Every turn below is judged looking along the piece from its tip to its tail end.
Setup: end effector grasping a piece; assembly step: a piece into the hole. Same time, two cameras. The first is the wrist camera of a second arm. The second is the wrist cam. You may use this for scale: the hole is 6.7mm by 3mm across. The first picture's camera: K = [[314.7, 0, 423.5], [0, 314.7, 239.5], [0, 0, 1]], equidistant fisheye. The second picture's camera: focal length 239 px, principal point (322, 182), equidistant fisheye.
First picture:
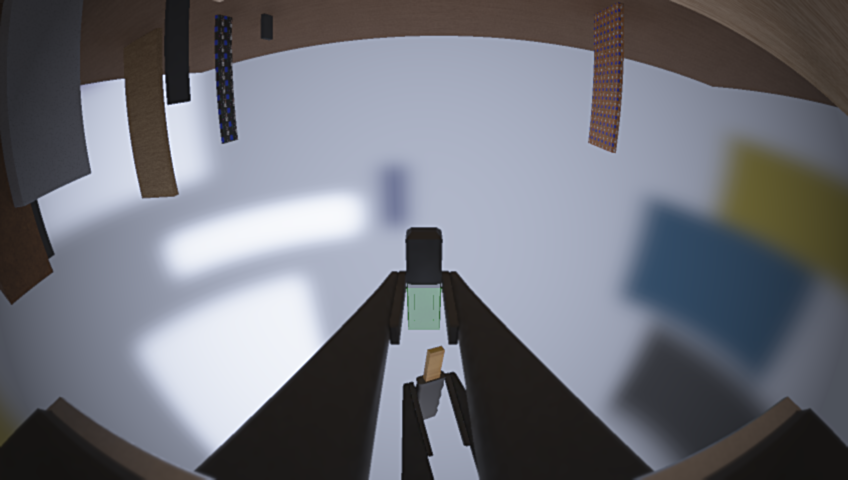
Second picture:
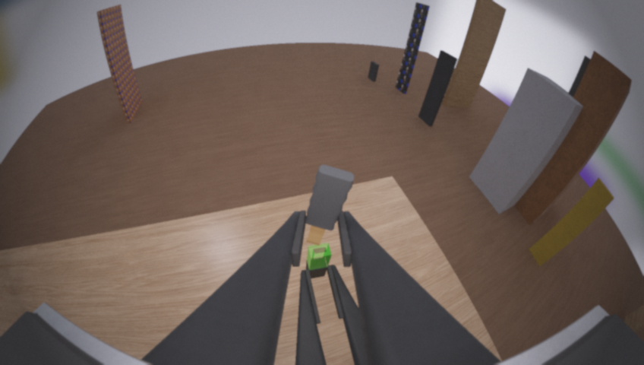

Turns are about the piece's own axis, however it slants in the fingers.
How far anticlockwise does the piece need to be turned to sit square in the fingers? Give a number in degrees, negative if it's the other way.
-12

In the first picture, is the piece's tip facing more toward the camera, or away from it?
Toward

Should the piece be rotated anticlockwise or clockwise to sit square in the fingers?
Clockwise
